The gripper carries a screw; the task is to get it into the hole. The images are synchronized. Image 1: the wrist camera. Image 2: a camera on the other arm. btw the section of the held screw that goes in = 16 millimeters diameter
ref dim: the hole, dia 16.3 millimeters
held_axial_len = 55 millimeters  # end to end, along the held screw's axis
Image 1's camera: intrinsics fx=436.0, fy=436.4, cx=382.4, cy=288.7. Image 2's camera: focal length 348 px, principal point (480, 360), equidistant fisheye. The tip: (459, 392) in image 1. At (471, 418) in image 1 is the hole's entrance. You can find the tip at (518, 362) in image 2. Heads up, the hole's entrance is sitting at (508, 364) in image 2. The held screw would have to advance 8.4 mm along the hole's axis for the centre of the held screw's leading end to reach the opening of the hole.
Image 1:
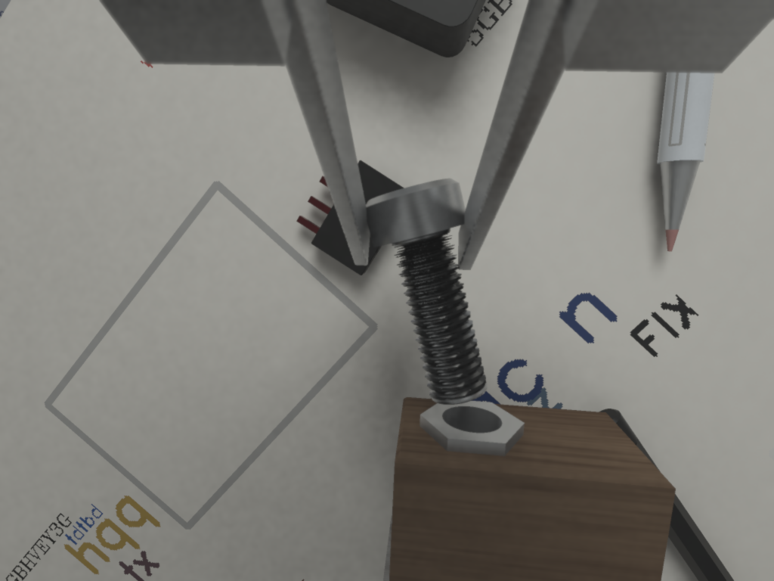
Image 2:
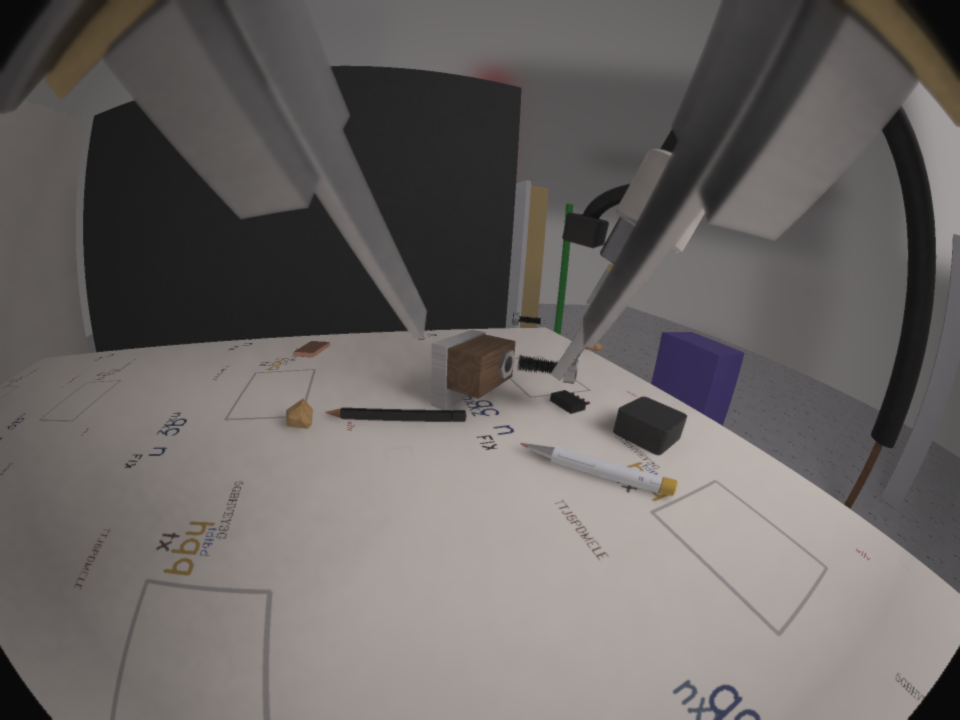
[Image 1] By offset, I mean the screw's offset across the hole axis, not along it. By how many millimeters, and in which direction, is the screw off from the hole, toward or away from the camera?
3 mm toward the camera
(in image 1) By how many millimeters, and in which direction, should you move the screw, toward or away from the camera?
3 mm away from the camera
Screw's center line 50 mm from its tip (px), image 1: (414, 208)
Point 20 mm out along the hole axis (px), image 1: (477, 348)
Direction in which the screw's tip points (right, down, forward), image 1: [0.25, 0.96, 0.12]
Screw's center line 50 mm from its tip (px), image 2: (571, 370)
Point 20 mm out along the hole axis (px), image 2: (527, 369)
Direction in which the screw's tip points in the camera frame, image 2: [-0.97, -0.14, 0.22]
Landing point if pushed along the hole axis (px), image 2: (510, 360)
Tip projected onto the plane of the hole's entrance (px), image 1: (457, 421)
